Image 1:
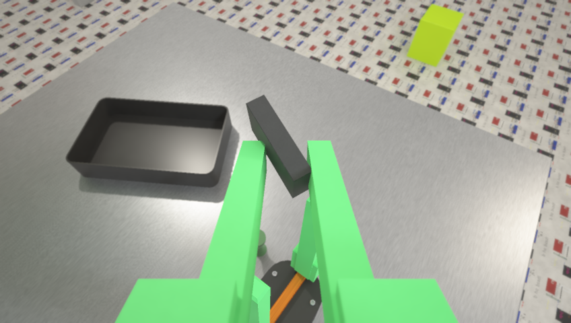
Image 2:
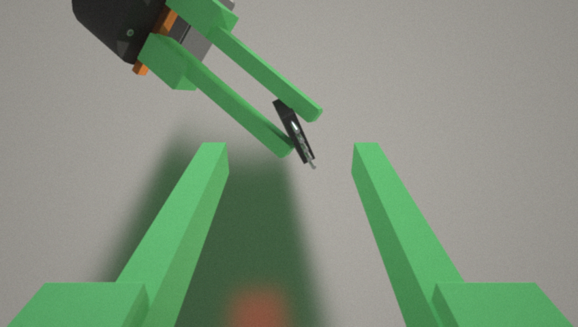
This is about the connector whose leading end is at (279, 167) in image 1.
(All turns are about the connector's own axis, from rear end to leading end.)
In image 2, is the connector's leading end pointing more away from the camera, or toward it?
toward

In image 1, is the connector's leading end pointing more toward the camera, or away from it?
away

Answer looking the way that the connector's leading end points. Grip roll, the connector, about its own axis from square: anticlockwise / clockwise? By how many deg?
anticlockwise, 30°
